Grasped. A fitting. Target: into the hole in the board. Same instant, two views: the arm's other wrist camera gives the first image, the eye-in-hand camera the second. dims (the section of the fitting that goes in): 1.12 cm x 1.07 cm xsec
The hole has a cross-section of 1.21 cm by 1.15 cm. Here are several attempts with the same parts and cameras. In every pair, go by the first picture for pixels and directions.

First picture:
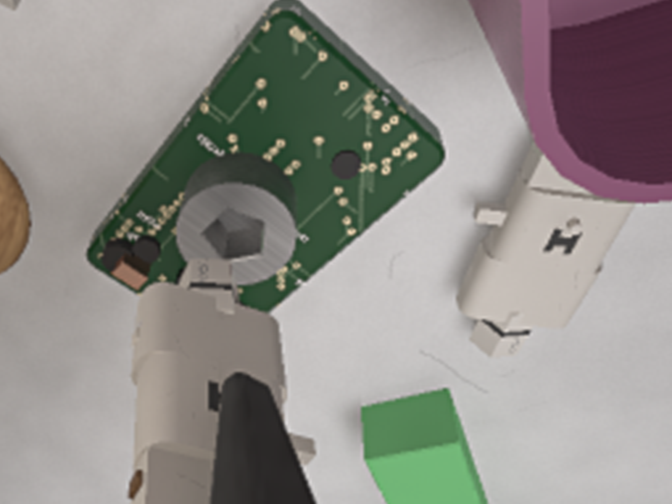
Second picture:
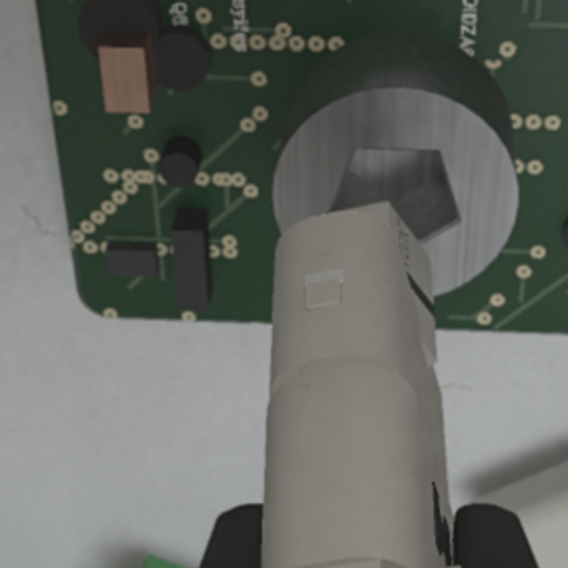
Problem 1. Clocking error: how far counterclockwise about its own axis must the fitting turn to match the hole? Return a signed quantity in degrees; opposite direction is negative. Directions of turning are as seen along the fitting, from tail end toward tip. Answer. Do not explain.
-14

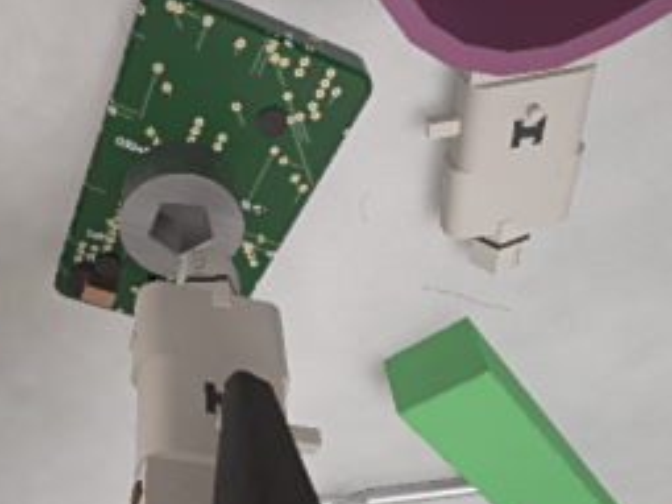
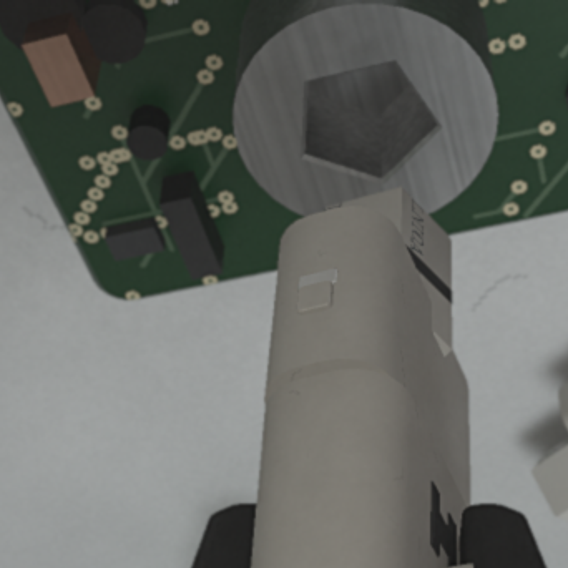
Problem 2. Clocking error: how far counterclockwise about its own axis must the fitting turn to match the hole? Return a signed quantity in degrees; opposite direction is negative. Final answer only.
-6

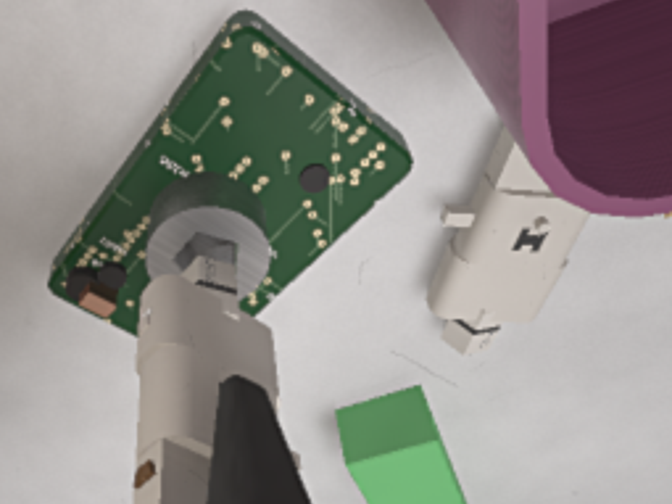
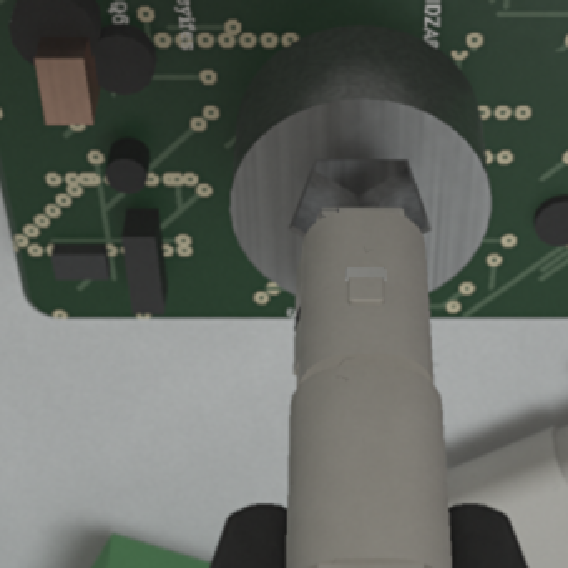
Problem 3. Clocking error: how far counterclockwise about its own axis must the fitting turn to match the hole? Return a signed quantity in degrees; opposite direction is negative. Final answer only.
0

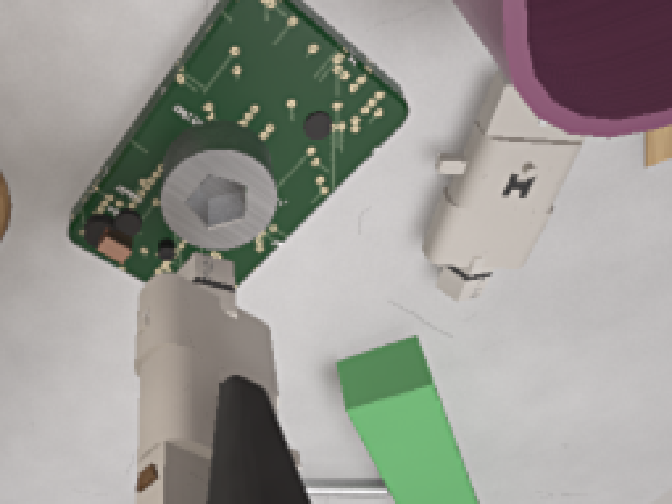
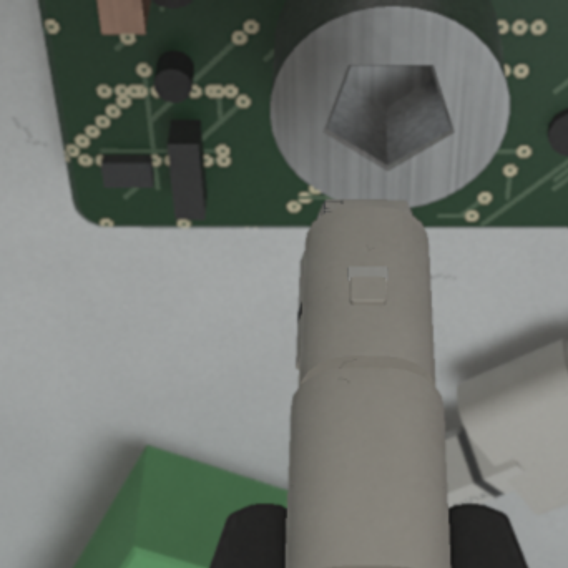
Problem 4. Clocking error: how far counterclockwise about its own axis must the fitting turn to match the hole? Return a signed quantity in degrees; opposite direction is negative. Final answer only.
0

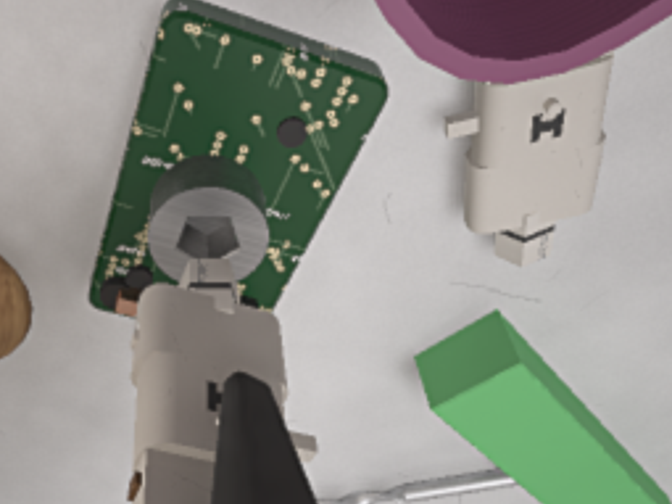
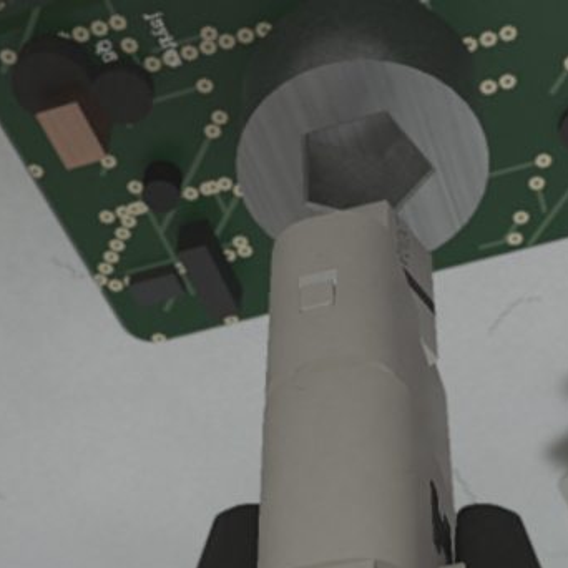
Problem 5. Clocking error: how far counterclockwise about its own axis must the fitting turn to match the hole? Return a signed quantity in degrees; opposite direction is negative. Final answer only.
2

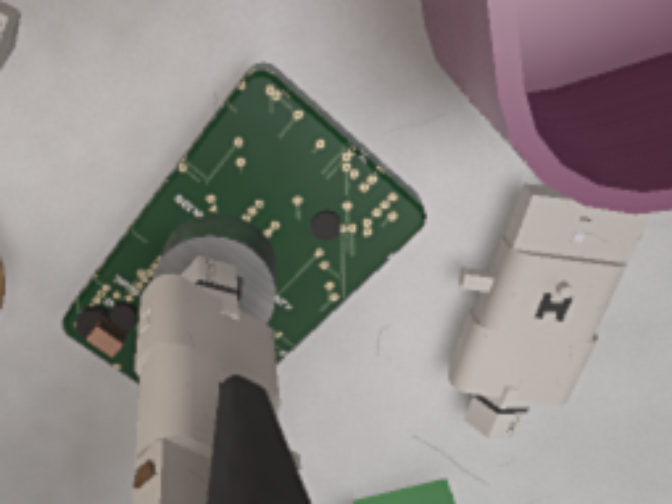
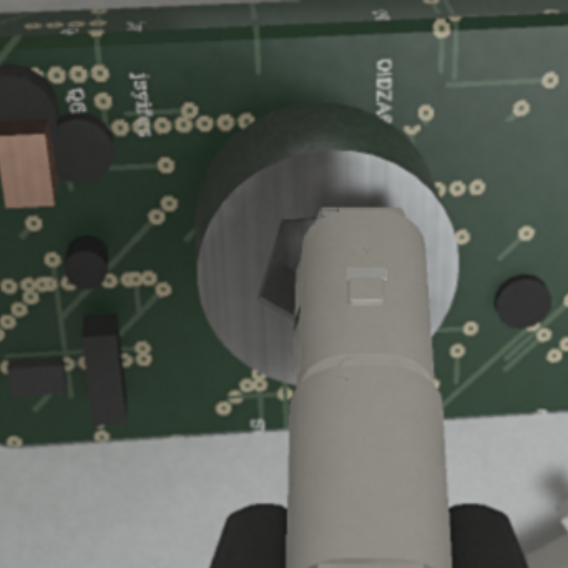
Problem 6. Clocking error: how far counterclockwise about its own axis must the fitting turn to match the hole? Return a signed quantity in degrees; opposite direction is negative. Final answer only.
0
